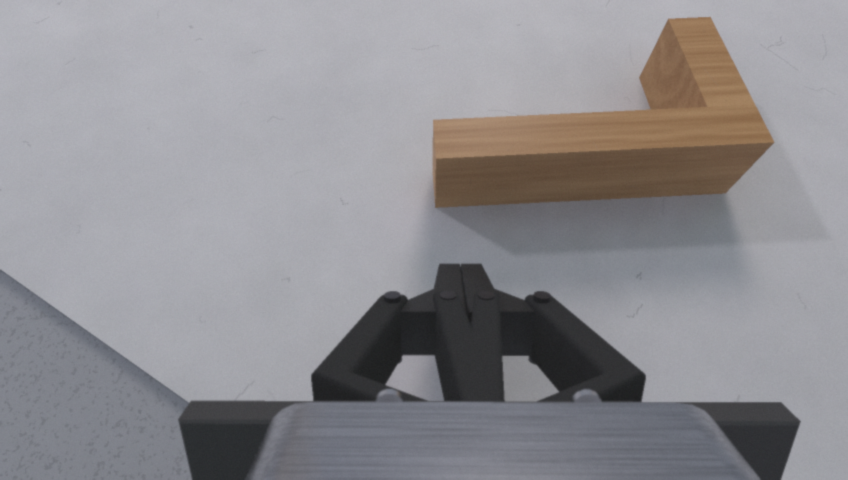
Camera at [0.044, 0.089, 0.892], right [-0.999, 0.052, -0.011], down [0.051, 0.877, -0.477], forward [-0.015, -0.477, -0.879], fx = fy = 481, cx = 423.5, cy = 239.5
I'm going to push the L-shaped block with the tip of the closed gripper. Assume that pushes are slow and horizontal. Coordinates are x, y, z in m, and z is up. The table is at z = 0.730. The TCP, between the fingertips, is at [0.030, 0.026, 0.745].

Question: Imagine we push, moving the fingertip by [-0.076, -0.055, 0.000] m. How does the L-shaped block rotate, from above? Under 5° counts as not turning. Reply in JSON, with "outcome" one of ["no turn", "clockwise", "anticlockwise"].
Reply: {"outcome": "no turn"}
